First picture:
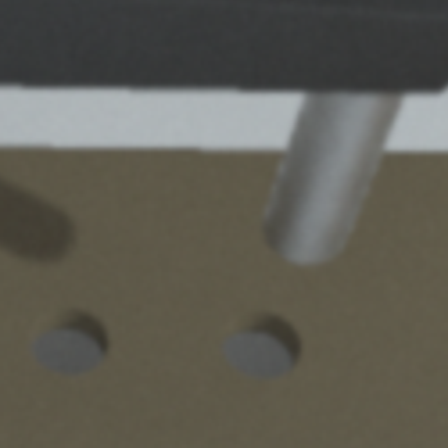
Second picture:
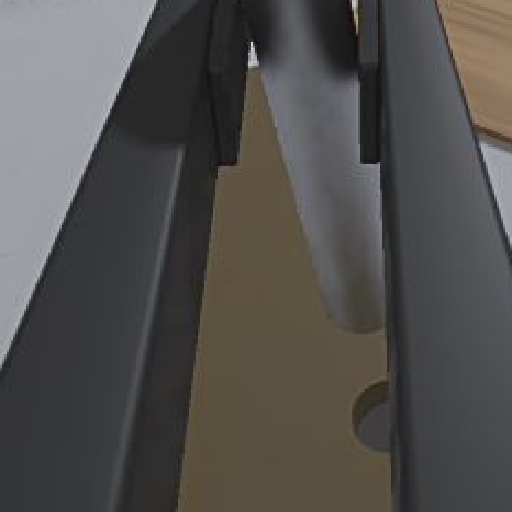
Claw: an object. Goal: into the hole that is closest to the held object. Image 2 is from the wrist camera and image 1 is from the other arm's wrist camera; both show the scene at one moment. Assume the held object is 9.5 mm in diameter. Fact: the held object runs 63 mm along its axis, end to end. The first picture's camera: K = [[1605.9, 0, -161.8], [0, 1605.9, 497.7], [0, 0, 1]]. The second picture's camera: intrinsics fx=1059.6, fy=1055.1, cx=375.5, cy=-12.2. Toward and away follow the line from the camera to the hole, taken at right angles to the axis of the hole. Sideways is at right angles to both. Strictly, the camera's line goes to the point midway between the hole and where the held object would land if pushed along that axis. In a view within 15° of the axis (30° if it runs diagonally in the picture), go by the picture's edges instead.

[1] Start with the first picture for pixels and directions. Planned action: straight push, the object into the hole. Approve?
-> Yes. It's lined up and straight, so guide it straight in.
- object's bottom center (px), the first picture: [304, 229]
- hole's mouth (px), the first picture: [261, 344]
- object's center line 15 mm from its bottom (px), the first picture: [336, 142]
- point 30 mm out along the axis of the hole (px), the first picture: [316, 197]
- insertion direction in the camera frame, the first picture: [0.03, 0.46, 0.89]
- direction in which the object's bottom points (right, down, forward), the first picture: [0.03, 0.46, 0.89]
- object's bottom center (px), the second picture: [365, 297]
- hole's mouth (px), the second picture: [390, 415]
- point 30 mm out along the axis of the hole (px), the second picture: [357, 265]
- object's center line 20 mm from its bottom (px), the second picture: [337, 177]
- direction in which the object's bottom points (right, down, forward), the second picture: [0.14, 0.79, 0.60]
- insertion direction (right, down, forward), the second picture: [0.13, 0.79, 0.60]
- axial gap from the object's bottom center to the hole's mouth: 24.2 mm
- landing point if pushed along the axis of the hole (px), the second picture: [390, 414]
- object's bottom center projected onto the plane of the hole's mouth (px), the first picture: [261, 344]
